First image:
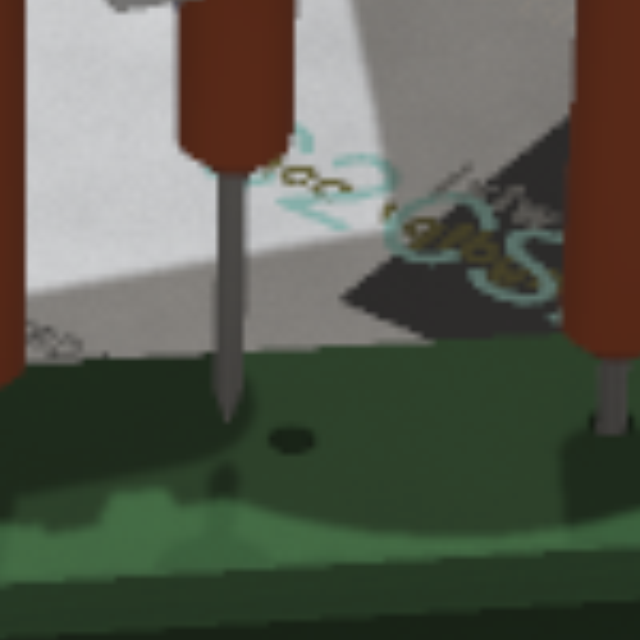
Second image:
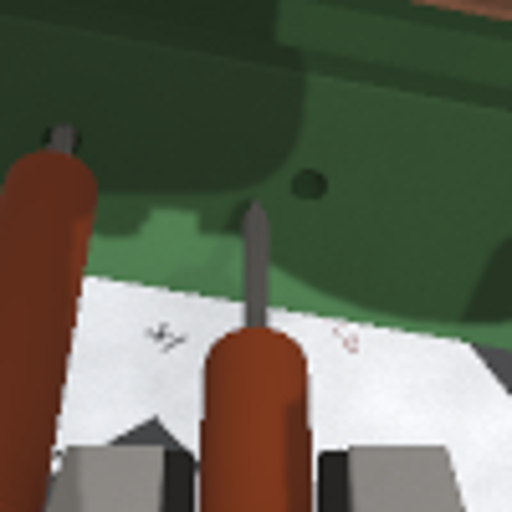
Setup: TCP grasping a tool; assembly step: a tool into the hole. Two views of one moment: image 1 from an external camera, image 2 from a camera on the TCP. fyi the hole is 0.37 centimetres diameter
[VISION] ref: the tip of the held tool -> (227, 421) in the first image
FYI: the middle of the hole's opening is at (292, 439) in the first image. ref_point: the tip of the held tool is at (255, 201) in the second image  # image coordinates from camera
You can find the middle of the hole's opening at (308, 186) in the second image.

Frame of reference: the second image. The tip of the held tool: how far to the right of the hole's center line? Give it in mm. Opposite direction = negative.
-5

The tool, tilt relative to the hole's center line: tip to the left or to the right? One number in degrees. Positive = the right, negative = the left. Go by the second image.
0

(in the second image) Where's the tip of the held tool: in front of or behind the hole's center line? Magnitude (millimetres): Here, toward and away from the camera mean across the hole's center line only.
0 mm
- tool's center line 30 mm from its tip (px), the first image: (234, 101)
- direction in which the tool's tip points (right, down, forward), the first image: [-0.06, 0.79, 0.61]
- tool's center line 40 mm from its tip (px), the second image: (255, 475)
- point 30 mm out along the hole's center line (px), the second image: (318, 372)
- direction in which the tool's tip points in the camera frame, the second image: [0.00, -0.48, 0.88]
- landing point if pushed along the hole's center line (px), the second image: (256, 186)
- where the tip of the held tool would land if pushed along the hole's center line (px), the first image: (227, 450)
